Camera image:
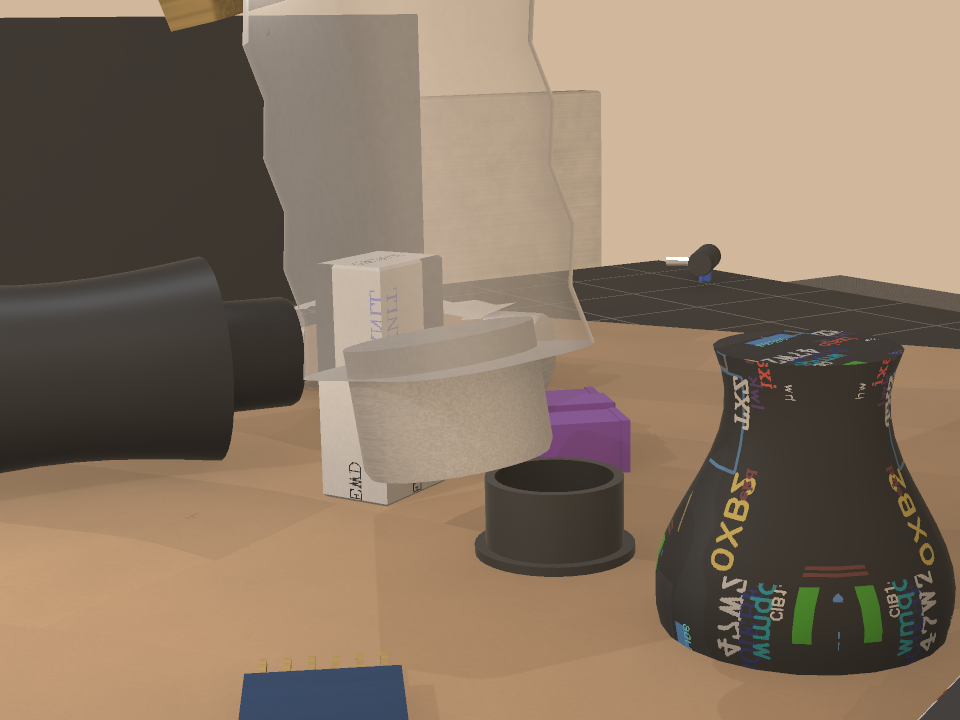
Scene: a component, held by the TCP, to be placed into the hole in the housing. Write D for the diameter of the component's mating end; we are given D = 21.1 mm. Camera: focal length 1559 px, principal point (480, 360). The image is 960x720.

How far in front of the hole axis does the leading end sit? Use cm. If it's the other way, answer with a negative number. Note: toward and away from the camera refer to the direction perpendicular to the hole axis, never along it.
10.34

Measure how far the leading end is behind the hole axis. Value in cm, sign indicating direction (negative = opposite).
-10.34

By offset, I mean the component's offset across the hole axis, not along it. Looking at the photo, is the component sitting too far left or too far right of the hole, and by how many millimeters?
Too far left, 12.8 mm

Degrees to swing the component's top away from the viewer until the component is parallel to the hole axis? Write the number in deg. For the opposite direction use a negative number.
-6

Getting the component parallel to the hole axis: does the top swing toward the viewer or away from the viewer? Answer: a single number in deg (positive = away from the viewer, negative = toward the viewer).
-6

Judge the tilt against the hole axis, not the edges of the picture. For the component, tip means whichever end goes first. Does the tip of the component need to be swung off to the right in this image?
No.

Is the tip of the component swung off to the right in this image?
Yes.

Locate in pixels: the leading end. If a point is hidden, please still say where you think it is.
(460, 461)

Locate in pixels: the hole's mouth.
(554, 475)

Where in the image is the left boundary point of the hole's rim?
(494, 476)

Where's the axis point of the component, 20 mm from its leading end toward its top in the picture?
(429, 282)

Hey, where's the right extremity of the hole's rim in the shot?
(613, 474)

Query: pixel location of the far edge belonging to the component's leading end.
(464, 447)

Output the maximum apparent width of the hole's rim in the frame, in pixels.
119

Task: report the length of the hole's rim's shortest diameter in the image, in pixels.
32

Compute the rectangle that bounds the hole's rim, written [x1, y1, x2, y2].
[494, 459, 613, 492]

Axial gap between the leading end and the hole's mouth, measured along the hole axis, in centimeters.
3.09 cm

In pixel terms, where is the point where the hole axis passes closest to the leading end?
(552, 304)

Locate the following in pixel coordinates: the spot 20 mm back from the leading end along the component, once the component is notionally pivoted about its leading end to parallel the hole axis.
(455, 282)

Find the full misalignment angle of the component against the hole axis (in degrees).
10
